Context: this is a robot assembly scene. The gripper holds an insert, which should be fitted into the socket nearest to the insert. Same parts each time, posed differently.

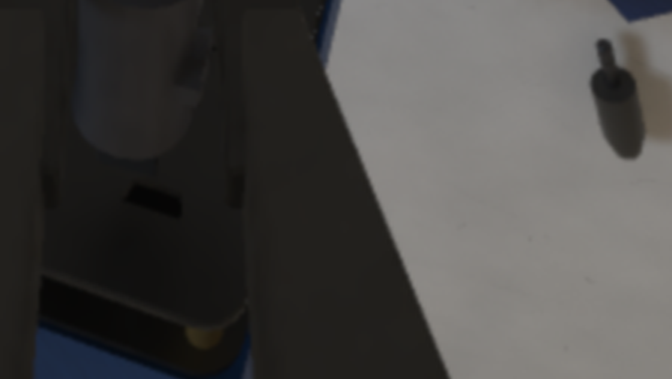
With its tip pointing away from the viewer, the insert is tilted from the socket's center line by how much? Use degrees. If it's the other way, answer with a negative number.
1
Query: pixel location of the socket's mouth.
x=154, y=196
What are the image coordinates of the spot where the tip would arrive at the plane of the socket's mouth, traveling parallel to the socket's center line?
x=129, y=189

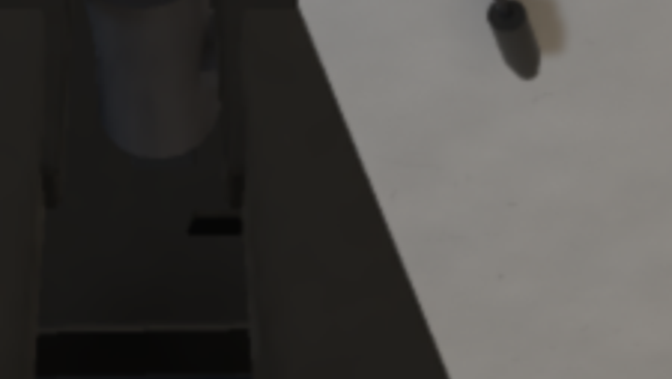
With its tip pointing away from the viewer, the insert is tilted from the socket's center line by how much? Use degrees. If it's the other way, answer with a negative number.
4
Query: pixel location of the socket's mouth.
x=217, y=222
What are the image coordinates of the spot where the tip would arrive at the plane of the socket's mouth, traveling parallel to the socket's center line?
x=168, y=231

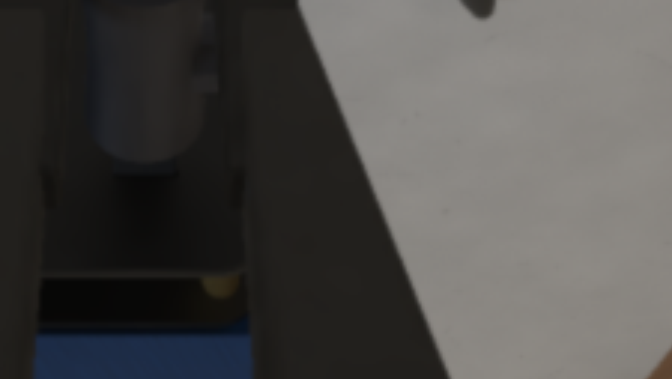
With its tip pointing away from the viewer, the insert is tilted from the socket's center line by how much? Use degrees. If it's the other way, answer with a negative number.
0
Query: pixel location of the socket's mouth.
x=146, y=164
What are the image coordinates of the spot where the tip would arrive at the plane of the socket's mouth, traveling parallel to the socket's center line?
x=145, y=164

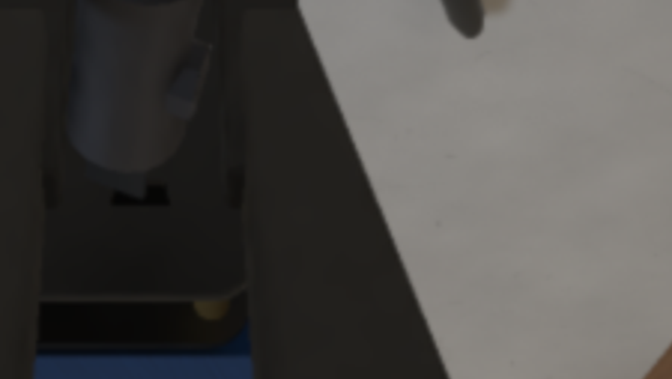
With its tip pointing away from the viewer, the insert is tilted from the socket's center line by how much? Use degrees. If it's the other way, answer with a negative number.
-3
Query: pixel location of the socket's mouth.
x=140, y=192
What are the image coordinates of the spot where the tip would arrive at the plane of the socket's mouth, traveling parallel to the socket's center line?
x=119, y=220
